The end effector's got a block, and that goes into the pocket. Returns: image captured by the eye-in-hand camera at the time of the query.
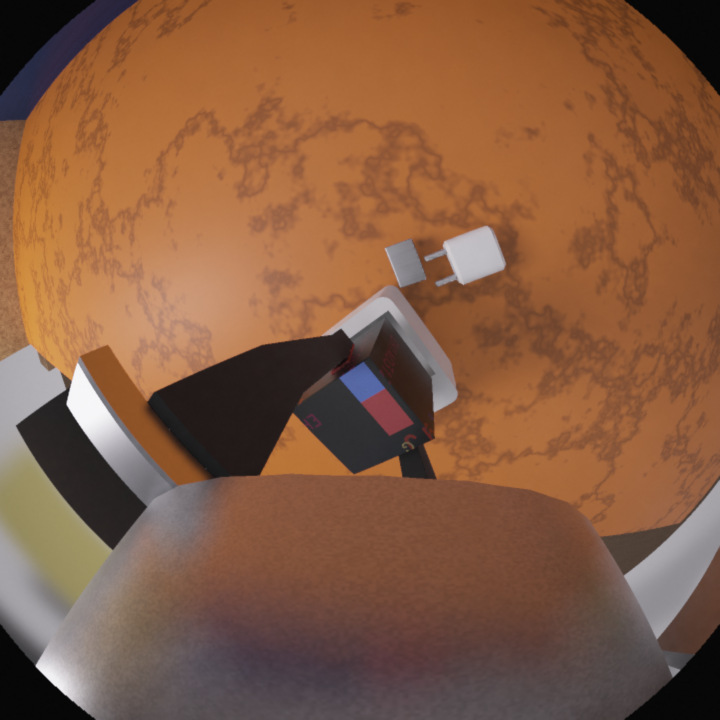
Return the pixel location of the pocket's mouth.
[380, 364]
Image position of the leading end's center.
[378, 368]
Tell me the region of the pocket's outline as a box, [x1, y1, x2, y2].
[327, 310, 435, 409]
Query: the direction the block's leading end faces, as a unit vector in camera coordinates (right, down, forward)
[0.20, -0.40, 0.89]
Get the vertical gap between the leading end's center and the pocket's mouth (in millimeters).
10.7
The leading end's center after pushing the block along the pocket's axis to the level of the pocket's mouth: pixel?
[381, 361]
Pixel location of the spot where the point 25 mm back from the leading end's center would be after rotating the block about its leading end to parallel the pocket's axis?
[371, 389]
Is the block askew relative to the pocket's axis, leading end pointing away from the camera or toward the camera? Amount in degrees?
0.2 degrees away
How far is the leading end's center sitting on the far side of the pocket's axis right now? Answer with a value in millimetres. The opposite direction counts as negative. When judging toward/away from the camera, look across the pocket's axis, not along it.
-2.0
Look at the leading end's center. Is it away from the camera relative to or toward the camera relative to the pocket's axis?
Toward
